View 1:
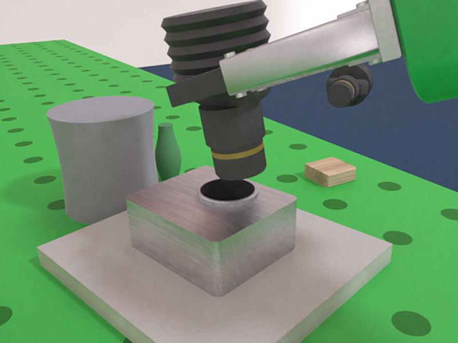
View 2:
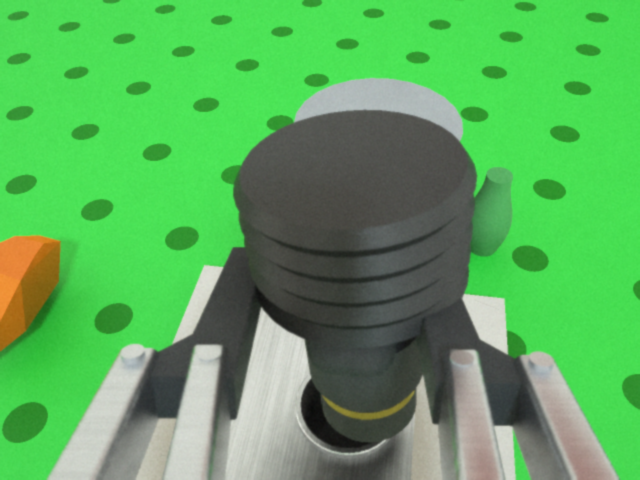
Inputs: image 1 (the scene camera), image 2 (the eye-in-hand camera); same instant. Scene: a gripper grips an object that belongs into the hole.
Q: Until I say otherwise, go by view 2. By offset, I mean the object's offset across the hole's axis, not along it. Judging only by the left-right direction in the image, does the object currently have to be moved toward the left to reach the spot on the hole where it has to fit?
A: Yes

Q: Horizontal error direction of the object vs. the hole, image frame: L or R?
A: R

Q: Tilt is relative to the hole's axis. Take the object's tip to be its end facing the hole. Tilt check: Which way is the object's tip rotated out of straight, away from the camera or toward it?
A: The tip is rotated 7° toward the camera.

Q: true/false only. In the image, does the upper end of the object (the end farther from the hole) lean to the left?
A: true

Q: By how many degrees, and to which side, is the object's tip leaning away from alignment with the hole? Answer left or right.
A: 4 degrees, right

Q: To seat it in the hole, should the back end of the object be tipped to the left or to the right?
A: right

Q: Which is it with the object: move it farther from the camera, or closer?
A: Move it farther from the camera, 5 mm.

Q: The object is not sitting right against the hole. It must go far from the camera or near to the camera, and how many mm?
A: Far from the camera, by 5 mm.
